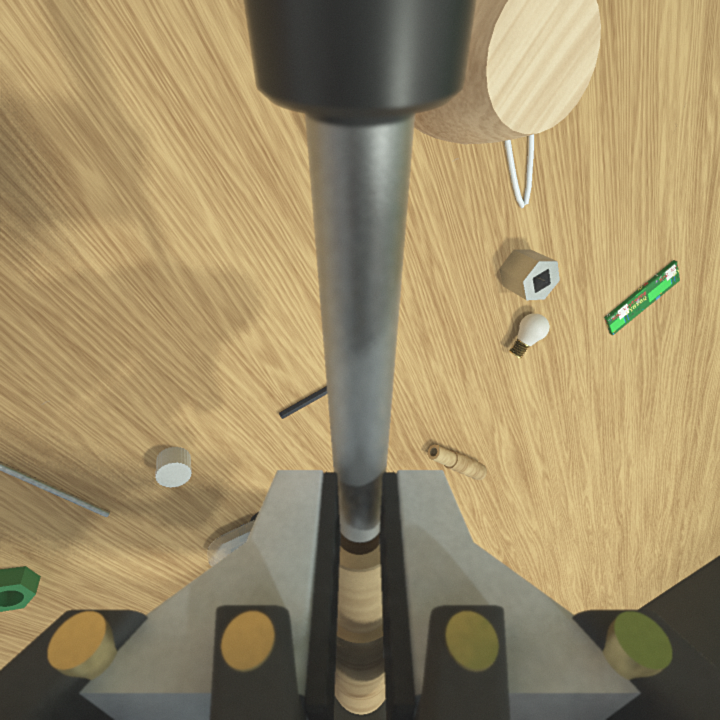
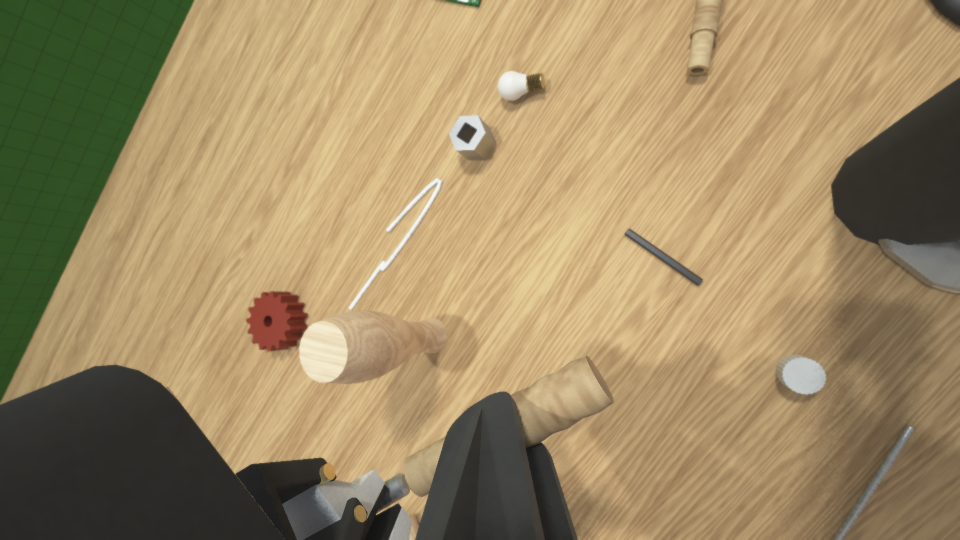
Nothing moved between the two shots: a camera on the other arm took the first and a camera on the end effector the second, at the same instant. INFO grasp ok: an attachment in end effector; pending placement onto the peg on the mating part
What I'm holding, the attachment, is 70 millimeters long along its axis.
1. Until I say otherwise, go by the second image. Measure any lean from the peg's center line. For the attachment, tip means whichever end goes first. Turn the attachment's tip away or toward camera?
toward
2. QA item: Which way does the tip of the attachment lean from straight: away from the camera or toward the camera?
The tip leans 7.0° away from the camera.
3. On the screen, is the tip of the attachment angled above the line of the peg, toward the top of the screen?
Yes
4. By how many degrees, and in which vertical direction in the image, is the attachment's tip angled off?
2.7° up
